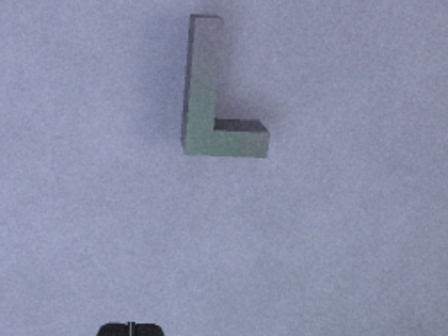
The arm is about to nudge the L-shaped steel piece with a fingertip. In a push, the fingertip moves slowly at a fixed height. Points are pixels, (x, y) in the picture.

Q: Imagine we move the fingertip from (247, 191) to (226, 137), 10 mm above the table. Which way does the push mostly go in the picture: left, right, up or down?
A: up

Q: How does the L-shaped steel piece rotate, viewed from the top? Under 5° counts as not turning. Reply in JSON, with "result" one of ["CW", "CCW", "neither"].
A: {"result": "neither"}
